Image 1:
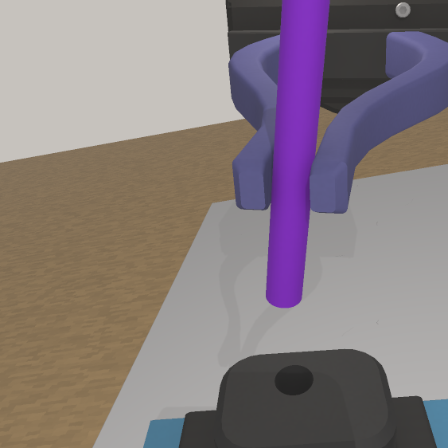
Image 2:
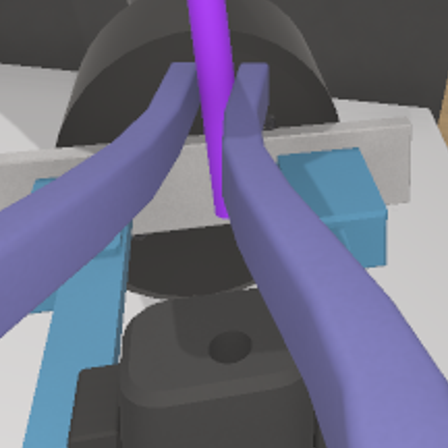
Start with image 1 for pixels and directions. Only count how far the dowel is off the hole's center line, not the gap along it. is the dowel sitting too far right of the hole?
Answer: no

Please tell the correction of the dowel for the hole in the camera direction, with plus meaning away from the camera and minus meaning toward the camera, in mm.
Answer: +4.5 mm

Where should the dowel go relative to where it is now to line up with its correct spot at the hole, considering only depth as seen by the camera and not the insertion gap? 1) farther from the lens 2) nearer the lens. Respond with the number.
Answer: 1

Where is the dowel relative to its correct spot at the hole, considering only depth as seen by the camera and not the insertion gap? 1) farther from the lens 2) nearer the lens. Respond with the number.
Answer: 2

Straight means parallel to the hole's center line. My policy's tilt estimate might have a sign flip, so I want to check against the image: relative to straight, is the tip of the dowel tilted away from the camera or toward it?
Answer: The tip is tilted away from the camera.

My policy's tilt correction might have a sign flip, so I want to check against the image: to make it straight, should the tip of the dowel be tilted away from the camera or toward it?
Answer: The tip should be tilted toward the camera.

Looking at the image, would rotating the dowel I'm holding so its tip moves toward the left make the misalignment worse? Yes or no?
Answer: Yes

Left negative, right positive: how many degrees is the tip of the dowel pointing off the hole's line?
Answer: -6°

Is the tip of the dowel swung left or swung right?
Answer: It's swung left.
